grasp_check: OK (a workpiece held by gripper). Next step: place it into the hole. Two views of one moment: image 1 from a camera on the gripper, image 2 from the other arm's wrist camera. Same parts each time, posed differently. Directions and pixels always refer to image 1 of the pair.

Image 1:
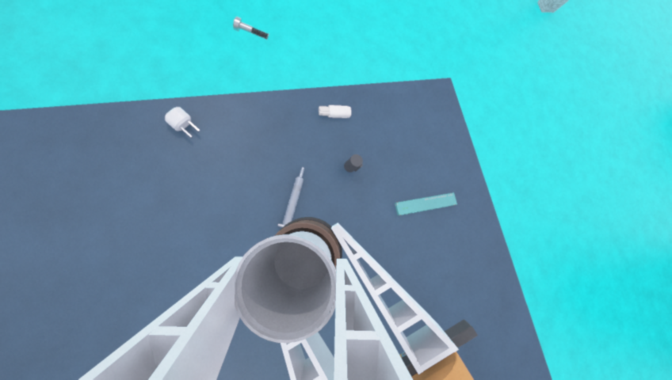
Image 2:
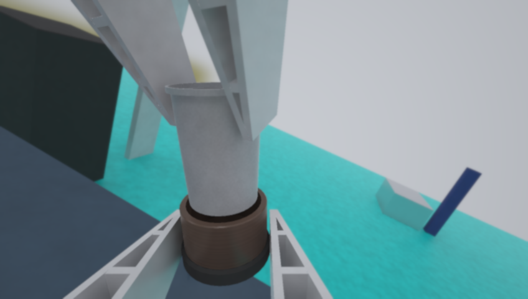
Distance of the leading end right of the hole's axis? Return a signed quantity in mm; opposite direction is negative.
0.0
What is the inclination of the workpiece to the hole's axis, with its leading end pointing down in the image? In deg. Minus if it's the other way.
0
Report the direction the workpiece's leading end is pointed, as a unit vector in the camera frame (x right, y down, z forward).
[0.01, 0.03, 1.00]

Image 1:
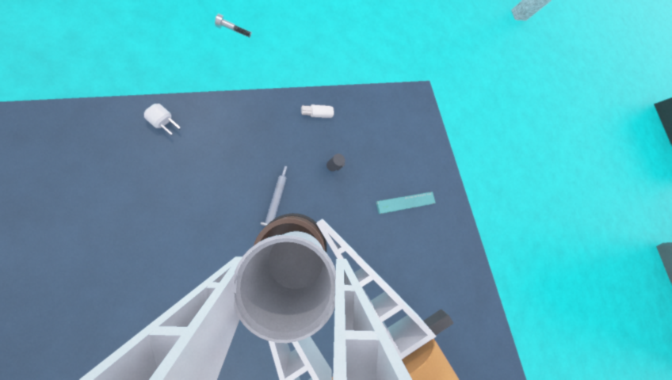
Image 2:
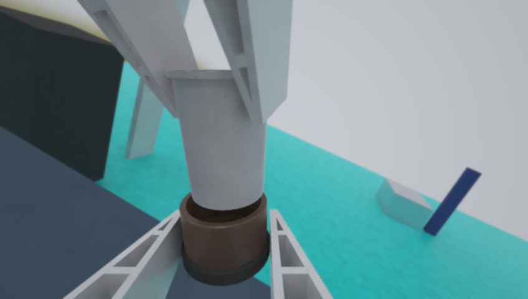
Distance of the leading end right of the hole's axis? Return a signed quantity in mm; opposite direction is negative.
4.3
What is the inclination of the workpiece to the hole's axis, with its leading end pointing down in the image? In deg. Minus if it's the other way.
0
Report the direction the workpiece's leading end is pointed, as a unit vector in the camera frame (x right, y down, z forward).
[-0.05, 0.03, 1.00]

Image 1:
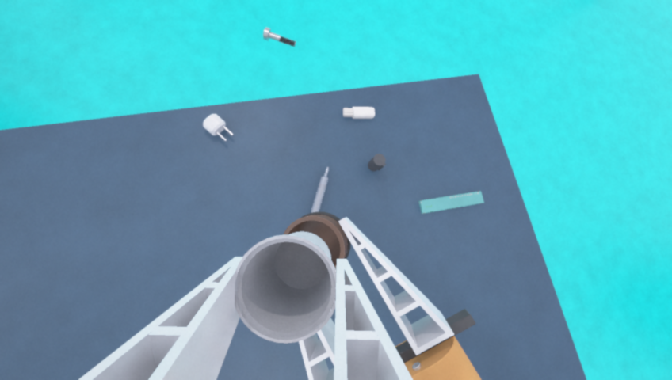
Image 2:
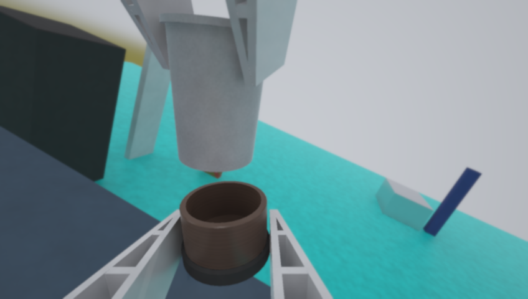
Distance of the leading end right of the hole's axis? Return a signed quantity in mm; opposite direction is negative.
-0.5
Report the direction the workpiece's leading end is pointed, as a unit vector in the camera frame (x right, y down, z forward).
[0.01, 0.03, 1.00]

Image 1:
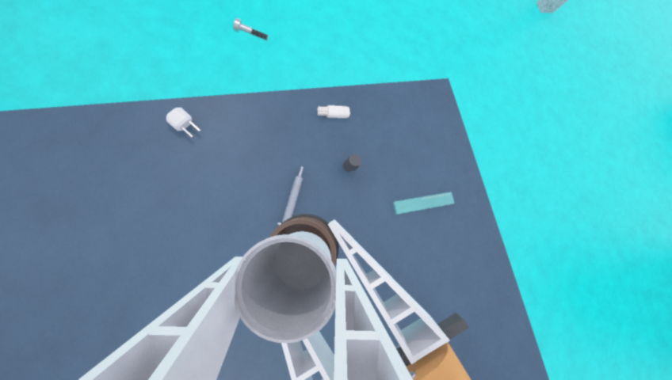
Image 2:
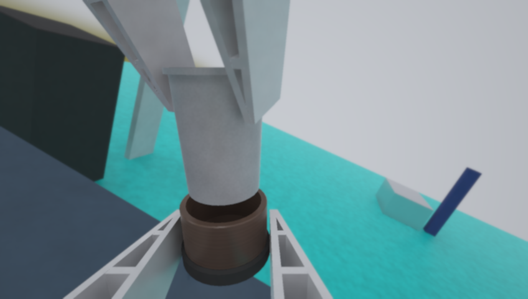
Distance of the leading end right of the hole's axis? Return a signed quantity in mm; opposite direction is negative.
2.0
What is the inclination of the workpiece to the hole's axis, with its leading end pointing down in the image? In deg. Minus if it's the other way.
0
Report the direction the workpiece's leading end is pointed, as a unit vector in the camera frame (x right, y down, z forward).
[0.01, 0.03, 1.00]

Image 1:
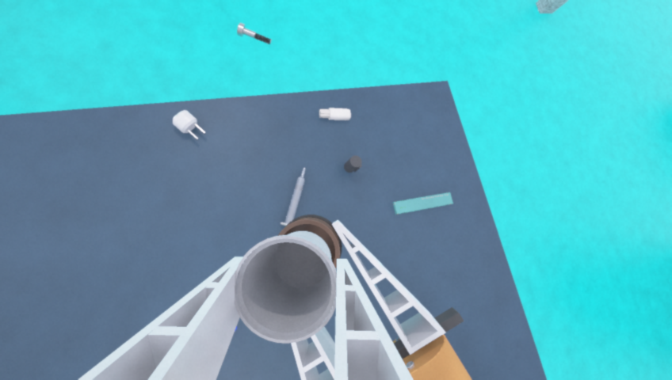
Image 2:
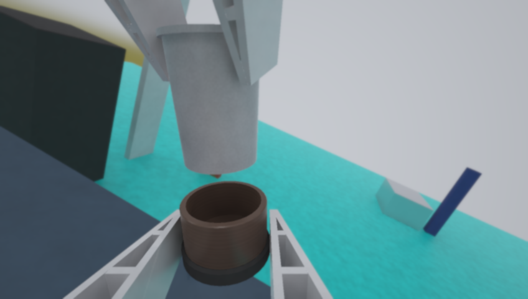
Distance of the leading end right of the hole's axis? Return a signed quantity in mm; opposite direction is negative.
0.0
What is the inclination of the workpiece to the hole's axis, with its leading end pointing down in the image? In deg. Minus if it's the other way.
0
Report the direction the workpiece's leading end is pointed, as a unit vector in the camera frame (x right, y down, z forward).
[0.01, 0.03, 1.00]

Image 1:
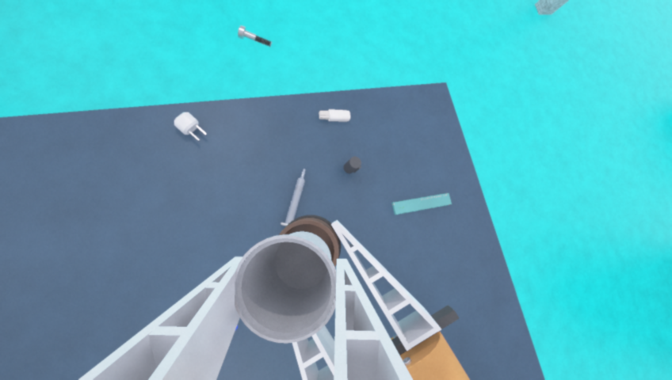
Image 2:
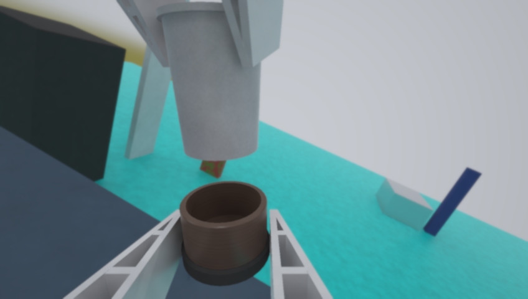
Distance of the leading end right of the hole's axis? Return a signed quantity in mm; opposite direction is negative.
0.6
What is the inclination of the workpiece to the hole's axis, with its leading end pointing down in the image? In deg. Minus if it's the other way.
0
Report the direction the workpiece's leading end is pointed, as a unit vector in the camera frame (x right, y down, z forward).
[0.01, 0.03, 1.00]
